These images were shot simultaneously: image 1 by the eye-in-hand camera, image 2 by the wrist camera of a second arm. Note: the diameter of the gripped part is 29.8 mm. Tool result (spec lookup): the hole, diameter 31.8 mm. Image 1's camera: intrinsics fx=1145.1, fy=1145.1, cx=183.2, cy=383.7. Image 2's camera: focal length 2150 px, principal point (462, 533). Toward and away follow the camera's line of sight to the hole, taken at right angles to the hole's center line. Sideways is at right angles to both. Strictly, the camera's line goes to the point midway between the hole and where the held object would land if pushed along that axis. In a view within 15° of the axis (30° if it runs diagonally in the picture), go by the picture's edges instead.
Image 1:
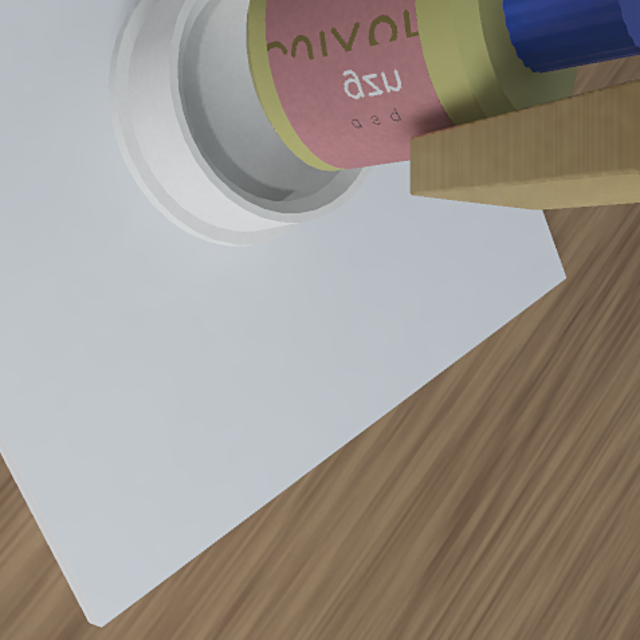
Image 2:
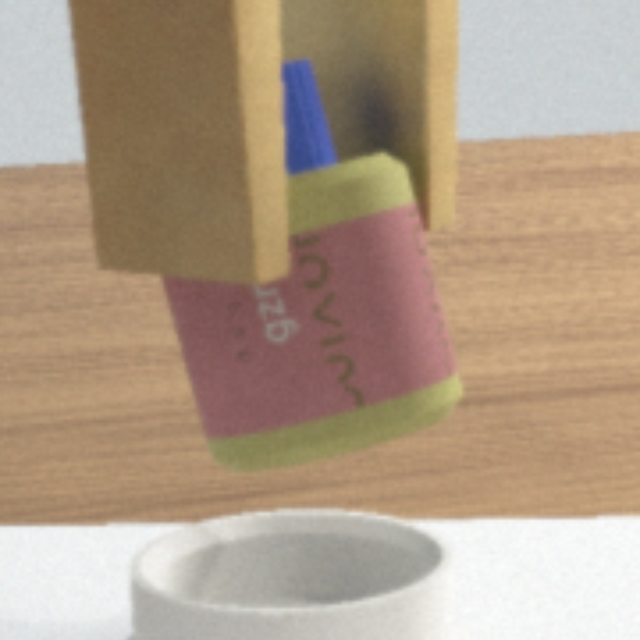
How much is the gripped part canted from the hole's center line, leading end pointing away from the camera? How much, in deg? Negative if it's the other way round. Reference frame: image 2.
-9
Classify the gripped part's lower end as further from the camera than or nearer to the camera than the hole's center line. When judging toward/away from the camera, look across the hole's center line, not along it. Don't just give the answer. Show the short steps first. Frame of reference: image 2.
Image 2: leading end at (342, 441), hole at (292, 557)
Image 1: leading end at (309, 55), hole at (283, 87)
Let g be the gap along the axis, d the offset away from image 2's camera, and s the offset to the right in image 2
s ≈ 6.3 mm
In image 2 it looks 13.1 mm out along the axis: 0.95 g + 0.31 d = 13.1
In image 1 it looks -2.7 mm across the axis (down is positive): 0.98 d + 0.18 s = -2.7
Solving: g = 15.1 mm, d = -3.9 mm
So: Nearer
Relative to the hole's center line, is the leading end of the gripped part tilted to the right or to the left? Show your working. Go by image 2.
Leading end at (342, 441)
20 mm back along its center line: (296, 271)
If it were straight, that would be at (336, 269)
The difference has a component of 39.2 px to the left
At about 8.89 px/mm, that's 39.2 / 8.89 = 4.4 mm
Its tail end leans asin(4.4 / 20) = 13° that way, so its leading end points to the right
So: Right
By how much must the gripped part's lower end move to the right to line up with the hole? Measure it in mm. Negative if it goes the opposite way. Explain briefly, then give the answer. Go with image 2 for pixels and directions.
Leading end at (342, 441), hole at (292, 557)
Gap along the axis ≈ 15.1 mm
Pushed straight in, it lands at (346, 565)
Its miss has a component of 53.6 px to the right
Scale that way ≈ 8.51 px/mm
Offset = 53.6 / 8.51 = 6.3 mm
So: -6.3
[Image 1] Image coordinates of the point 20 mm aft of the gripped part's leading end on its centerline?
(449, 23)
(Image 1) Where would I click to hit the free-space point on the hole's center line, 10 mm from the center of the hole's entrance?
(328, 71)
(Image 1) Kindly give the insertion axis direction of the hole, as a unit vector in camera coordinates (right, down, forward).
[-0.53, 0.00, 0.85]
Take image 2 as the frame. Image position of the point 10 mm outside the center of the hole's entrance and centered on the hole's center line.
(288, 476)
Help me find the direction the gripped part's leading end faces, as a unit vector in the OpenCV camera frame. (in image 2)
[0.25, 0.96, 0.16]
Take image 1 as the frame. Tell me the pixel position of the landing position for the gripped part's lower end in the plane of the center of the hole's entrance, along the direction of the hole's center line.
(241, 82)
